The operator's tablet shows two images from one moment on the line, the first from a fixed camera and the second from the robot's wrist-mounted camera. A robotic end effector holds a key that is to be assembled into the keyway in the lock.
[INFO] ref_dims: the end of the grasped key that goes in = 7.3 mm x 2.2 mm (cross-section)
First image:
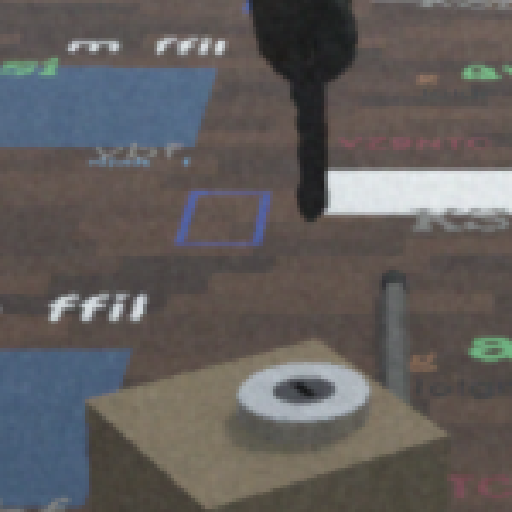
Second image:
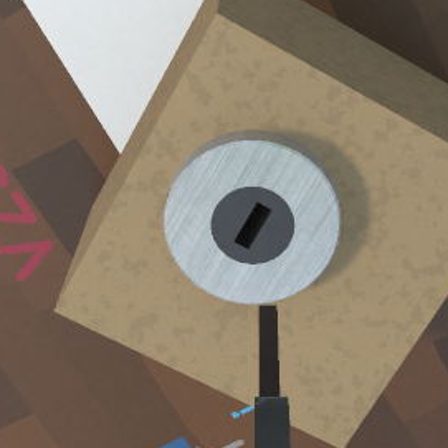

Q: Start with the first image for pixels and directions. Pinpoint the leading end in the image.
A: (311, 219)

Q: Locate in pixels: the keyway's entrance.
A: (304, 390)

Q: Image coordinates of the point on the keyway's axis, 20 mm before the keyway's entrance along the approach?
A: (303, 305)

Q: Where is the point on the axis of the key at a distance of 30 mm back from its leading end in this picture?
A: (307, 83)

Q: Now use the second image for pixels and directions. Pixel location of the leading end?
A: (267, 320)

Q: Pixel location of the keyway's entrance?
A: (252, 225)

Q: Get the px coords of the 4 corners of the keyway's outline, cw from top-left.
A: (257, 201), (272, 209), (248, 249), (233, 241)

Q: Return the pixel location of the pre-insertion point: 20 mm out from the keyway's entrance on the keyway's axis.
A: (251, 277)

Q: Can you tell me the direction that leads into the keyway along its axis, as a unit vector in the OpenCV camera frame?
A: [-0.04, -0.41, 0.91]

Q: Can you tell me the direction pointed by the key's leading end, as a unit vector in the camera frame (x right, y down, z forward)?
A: [-0.05, -0.42, 0.91]

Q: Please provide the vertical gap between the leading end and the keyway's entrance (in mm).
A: 41.5 mm

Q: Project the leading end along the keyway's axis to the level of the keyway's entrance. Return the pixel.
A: (268, 203)

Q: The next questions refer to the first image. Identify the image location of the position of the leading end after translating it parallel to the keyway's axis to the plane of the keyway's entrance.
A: (313, 398)

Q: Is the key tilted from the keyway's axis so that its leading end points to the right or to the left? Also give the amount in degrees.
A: Right, 1°

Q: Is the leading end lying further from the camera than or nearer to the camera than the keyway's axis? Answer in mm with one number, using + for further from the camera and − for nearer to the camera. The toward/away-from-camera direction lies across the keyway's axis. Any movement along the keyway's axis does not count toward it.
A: -4.1

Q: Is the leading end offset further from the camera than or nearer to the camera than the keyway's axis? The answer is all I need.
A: Nearer

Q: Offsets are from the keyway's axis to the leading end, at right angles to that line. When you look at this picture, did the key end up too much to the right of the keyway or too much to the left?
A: right

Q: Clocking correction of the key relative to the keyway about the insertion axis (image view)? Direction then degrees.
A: CW 29 deg

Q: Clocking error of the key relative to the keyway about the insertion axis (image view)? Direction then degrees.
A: CCW 29 deg

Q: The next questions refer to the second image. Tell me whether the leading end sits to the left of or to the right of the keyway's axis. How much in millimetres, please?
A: Right, 2.3 mm

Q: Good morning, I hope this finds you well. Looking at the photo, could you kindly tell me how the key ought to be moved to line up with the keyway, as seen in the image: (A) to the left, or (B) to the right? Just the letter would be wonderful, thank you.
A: A
